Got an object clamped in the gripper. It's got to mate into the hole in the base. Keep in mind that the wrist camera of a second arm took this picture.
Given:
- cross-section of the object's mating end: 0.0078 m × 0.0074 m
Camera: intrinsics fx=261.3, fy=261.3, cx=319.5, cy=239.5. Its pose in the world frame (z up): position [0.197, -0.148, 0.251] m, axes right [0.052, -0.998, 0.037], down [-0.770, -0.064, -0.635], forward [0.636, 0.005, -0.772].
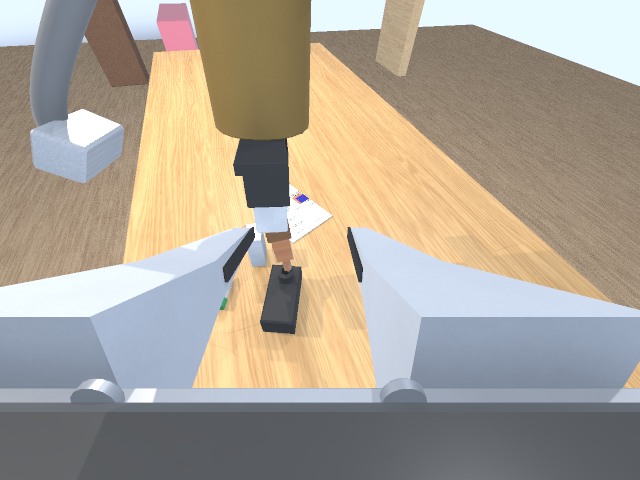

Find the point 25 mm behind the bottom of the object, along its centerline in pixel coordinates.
[283, 252]
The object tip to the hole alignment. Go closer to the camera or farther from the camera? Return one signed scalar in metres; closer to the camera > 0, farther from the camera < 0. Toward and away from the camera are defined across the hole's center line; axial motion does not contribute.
0.0017
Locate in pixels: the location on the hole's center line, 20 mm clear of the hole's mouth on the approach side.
[284, 259]
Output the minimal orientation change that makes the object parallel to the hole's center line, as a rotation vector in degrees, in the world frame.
[5, 0, 0]
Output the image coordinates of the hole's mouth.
[285, 271]
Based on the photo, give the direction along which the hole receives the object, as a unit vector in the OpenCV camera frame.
[-0.04, 0.63, 0.77]
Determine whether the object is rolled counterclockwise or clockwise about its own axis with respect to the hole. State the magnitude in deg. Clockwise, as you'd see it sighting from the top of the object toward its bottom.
Can't tell exactly from this view: probably between 7° counterclockwise and 42° counterclockwise. I'd look again from closer, or from another side.
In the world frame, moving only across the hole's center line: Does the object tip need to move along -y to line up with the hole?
no
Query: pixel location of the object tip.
[287, 268]
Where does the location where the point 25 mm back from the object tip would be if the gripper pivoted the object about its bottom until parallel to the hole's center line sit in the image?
[286, 253]
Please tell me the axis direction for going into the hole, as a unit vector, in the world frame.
[0.00, 0.00, -1.00]
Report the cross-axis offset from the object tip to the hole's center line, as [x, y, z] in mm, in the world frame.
[-2.2, 2.0, 0.0]
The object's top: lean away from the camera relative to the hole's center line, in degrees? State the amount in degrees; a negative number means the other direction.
2
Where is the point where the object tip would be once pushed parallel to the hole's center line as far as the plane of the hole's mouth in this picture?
[287, 269]
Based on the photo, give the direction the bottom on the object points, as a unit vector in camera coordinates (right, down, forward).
[0.05, 0.64, 0.76]
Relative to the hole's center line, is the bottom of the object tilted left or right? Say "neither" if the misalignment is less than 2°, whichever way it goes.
right
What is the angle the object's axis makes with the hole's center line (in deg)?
5
